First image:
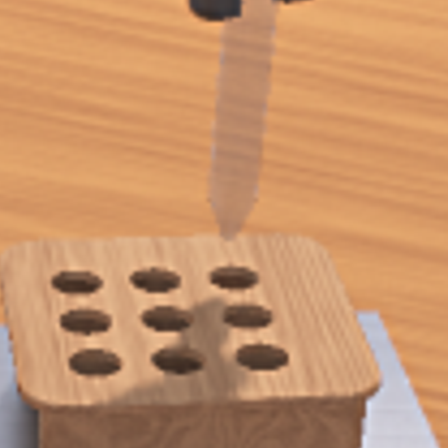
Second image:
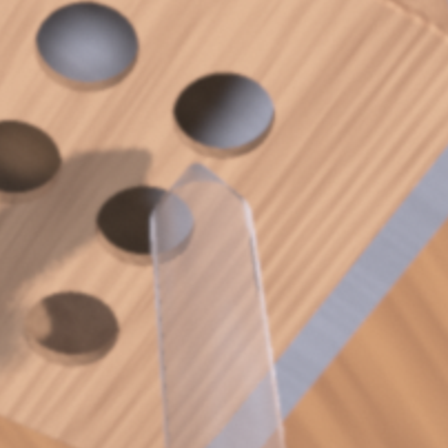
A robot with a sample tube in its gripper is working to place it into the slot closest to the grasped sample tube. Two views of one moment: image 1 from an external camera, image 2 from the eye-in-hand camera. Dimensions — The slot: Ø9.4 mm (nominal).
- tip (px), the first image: (228, 239)
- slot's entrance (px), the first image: (233, 277)
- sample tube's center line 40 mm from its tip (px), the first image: (251, 8)
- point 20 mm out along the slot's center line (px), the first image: (241, 171)
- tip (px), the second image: (196, 173)
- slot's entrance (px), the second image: (223, 116)
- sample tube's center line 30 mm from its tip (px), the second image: (219, 394)
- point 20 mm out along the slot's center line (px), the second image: (229, 244)
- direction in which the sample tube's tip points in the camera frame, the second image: [-0.04, -0.53, 0.84]
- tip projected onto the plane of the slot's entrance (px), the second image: (195, 122)
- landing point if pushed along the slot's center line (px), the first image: (225, 283)
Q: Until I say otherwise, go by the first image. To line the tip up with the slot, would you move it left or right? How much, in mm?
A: right, 1.5 mm
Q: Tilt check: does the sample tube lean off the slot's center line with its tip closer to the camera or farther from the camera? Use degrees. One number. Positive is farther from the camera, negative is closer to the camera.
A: -2
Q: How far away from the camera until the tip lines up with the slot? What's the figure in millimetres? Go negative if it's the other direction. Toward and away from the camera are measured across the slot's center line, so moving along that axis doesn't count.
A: +2.2
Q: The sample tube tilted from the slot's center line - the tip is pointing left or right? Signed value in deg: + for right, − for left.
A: -2
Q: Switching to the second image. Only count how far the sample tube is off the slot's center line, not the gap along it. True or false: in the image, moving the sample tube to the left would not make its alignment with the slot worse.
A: False
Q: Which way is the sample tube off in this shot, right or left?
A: It's off to the left.
